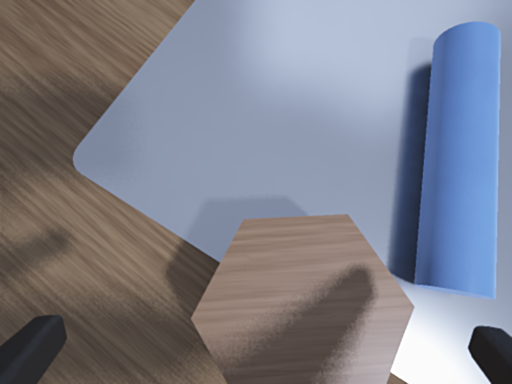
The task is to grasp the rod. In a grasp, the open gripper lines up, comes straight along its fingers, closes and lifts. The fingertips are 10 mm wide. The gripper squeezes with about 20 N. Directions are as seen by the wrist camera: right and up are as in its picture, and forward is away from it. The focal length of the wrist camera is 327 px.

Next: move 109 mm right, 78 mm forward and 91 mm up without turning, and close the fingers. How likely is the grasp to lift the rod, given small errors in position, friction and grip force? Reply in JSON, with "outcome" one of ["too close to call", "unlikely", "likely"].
{"outcome": "too close to call"}

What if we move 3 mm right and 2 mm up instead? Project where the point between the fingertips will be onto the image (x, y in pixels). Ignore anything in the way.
(278, 325)

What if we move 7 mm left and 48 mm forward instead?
(244, 281)
